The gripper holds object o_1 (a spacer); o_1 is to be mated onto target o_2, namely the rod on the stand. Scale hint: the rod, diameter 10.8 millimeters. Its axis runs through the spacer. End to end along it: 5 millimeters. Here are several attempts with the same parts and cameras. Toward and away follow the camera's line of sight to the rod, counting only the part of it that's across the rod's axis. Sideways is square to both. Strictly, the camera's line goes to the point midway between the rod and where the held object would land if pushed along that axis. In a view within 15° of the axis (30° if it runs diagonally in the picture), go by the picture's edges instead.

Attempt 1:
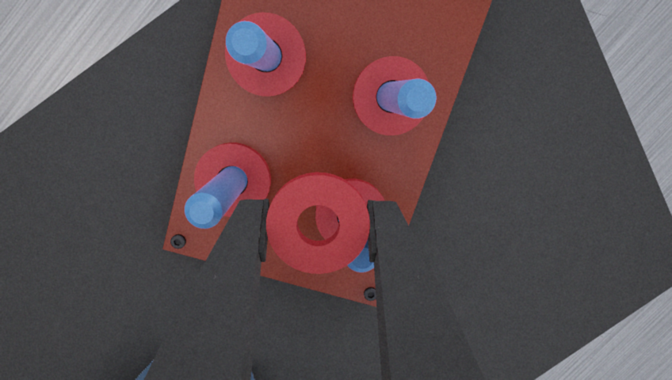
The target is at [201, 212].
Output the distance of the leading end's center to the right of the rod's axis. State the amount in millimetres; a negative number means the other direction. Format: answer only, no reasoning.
+31.0
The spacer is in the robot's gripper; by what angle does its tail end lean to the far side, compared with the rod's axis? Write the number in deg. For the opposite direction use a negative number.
0

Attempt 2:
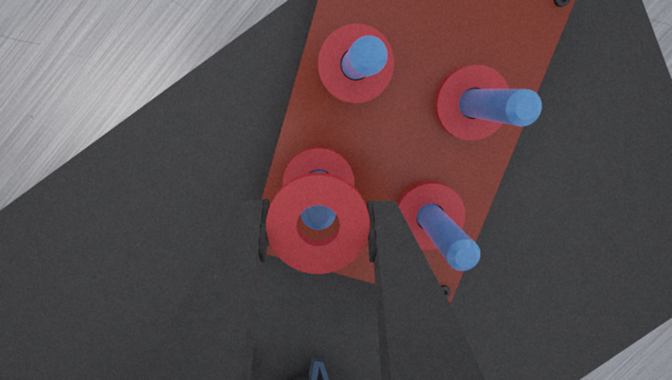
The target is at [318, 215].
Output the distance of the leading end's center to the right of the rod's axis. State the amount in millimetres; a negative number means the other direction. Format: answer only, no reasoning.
0.0
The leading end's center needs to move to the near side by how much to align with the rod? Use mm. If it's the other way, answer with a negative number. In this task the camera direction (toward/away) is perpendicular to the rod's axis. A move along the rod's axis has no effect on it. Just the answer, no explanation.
0.0
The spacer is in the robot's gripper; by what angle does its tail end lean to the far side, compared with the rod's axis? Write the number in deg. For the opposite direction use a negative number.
0

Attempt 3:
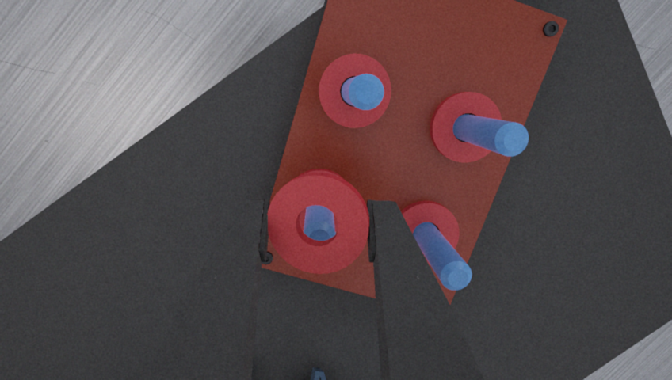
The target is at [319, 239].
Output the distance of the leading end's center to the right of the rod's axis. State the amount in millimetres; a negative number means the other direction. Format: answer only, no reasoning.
+0.1
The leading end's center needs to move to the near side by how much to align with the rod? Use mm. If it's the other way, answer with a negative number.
-10.0
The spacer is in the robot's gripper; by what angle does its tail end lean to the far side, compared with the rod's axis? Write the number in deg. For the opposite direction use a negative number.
0

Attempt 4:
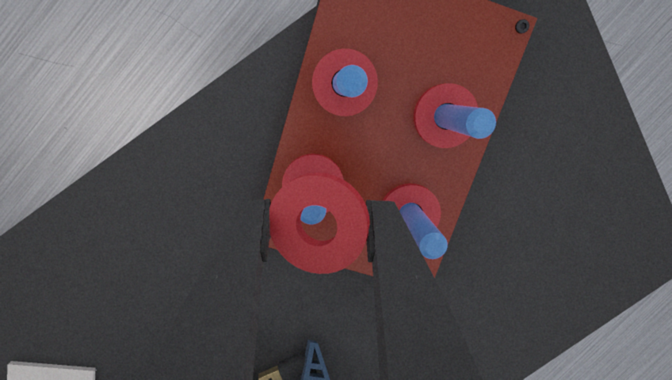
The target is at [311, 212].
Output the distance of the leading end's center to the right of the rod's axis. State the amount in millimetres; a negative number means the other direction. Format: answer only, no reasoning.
+3.1
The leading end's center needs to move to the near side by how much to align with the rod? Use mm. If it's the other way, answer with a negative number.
-6.6
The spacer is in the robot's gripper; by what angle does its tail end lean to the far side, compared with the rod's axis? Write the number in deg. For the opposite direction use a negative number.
+1

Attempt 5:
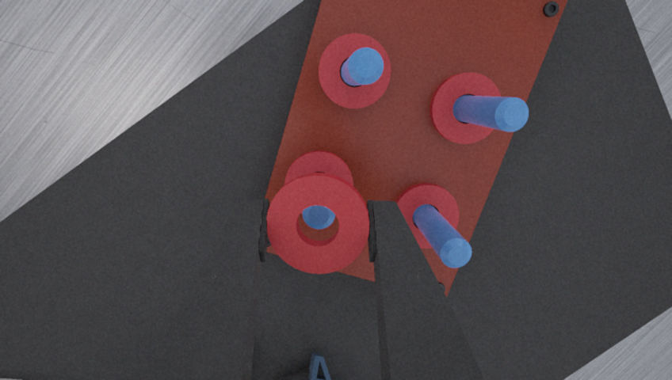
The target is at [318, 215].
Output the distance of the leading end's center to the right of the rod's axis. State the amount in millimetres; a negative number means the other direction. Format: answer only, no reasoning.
0.0
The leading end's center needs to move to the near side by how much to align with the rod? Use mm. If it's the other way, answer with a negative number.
-2.4
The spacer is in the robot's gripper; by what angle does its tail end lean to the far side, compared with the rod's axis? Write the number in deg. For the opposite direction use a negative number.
0

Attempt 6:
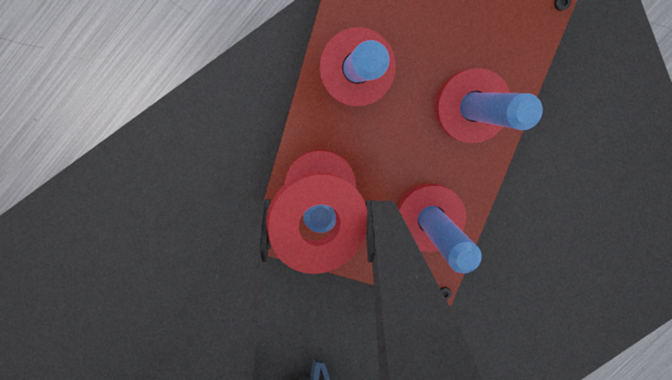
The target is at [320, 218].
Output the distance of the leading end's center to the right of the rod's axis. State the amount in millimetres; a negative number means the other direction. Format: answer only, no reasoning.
-1.4
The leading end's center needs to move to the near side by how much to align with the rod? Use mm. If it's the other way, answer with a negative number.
-1.2
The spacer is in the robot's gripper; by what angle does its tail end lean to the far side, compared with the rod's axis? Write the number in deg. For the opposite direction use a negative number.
-1

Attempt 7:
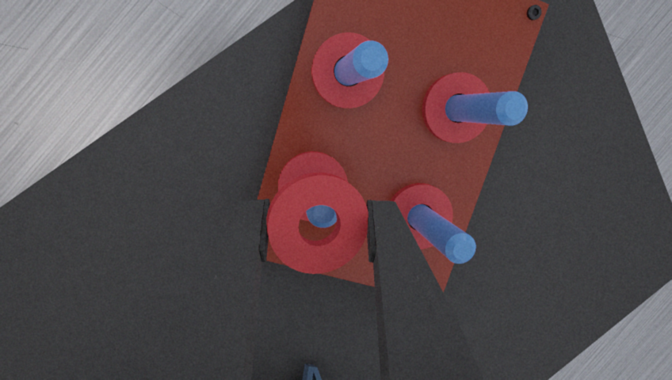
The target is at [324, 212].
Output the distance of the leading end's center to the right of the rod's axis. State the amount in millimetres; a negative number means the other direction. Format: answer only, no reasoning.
-3.0
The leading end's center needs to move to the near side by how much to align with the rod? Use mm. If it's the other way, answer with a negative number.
-1.1
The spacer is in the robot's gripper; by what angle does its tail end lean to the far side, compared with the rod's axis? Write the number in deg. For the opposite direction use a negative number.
+5

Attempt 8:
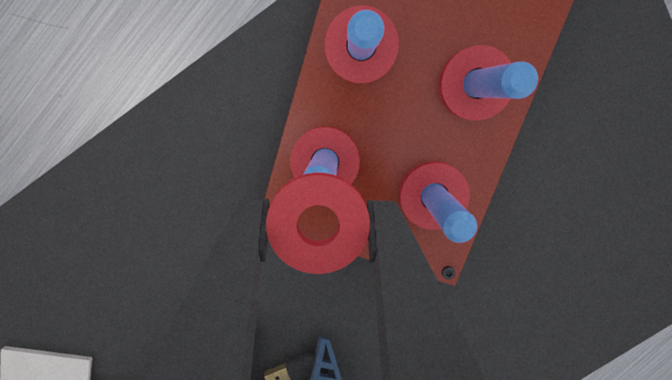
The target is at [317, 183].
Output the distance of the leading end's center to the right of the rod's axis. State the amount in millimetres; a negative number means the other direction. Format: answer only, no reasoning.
+1.1
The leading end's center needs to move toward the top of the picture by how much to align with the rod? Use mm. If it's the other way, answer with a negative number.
+8.1
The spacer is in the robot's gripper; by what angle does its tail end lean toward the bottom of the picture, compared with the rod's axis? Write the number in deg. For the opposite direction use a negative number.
+1
